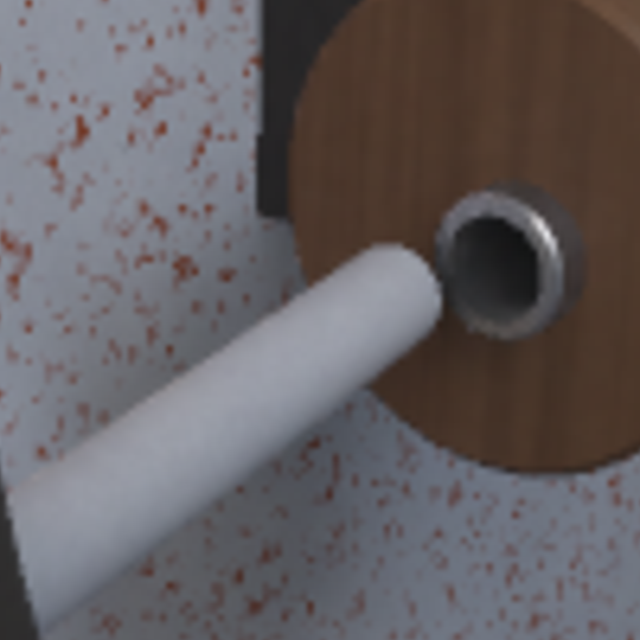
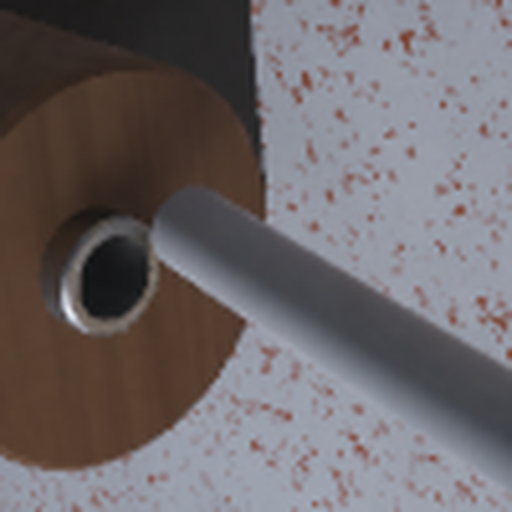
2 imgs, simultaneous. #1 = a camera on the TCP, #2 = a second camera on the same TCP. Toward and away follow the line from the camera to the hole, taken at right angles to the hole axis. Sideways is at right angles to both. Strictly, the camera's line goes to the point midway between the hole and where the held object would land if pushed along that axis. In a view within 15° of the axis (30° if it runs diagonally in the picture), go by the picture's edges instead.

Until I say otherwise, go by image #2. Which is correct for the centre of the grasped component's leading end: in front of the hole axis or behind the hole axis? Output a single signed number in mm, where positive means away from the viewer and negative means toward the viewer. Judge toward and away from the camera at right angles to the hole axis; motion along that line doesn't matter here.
+3.8
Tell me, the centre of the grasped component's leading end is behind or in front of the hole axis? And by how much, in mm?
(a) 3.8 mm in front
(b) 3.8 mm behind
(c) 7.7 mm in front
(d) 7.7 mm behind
b
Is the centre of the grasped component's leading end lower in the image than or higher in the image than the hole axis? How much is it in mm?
Higher, 7.1 mm
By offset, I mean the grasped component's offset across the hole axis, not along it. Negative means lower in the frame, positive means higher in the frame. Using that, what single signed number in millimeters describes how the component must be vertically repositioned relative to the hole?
-7.1 mm
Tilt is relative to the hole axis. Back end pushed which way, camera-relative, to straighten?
Away from the camera.
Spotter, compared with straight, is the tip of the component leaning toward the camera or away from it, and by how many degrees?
Away from the camera, 7.4°
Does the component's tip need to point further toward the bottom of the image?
Yes
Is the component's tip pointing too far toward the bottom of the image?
No
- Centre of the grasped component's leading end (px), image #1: [391, 295]
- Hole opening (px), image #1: [494, 269]
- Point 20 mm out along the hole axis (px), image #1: [339, 349]
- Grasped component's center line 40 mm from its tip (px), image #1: [120, 495]
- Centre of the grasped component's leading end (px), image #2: [189, 227]
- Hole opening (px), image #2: [114, 278]
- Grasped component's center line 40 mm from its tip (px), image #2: [451, 394]
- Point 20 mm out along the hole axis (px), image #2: [257, 345]
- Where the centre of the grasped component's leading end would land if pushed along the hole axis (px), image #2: [172, 220]
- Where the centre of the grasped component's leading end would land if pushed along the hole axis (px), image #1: [410, 286]
